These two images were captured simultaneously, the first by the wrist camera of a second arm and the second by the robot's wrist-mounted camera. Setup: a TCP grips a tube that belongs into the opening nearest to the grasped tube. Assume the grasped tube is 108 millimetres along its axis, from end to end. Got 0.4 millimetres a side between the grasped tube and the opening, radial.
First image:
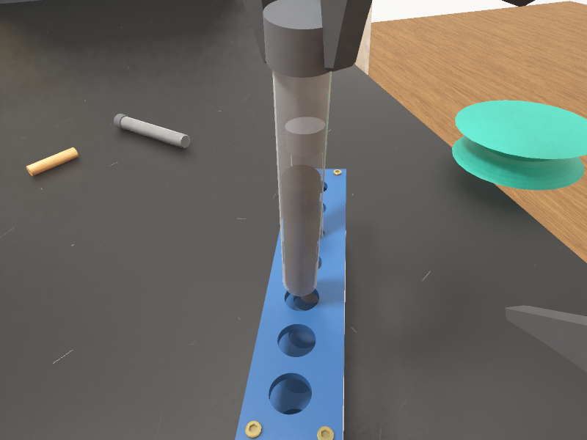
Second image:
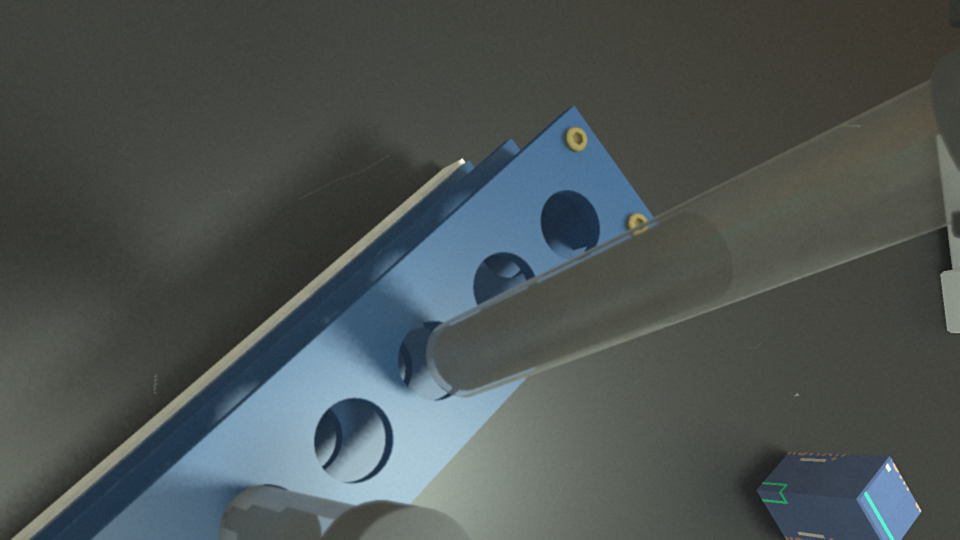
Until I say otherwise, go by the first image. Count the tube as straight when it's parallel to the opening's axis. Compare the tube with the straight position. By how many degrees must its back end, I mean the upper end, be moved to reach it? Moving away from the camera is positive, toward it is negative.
+10.7°
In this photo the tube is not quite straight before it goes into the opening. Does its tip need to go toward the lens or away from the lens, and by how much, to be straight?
Toward the lens, 10.7°
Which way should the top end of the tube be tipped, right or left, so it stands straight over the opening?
It should be tipped left.
